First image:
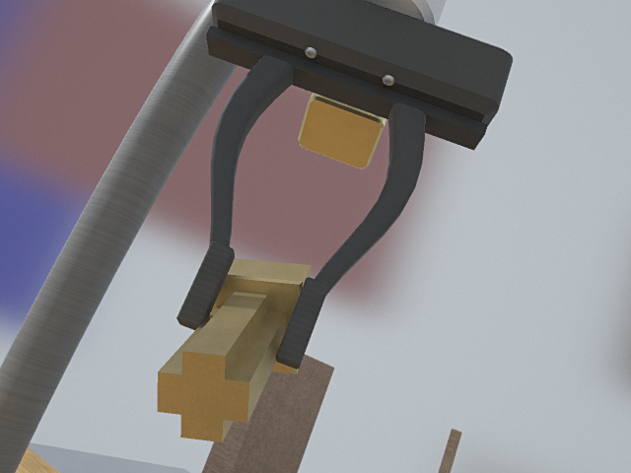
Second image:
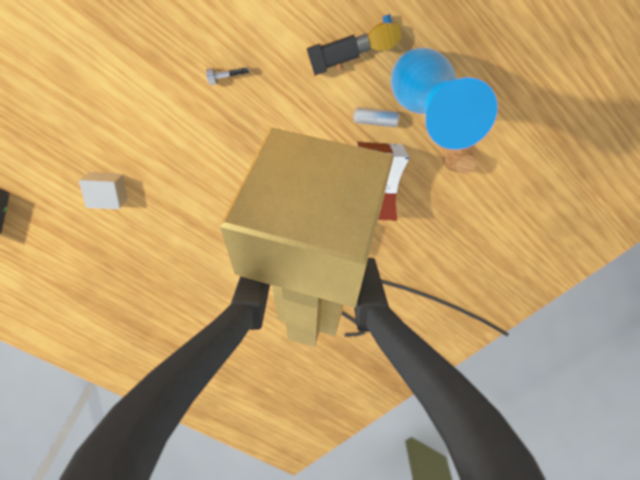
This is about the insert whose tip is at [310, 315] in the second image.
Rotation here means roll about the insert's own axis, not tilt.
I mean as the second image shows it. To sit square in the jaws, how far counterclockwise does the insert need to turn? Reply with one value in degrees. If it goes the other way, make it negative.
16

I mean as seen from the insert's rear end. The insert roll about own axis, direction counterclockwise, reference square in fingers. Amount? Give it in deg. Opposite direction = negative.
-16

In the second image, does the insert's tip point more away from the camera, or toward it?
Away

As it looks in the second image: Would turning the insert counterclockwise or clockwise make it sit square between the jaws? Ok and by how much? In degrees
16° counterclockwise
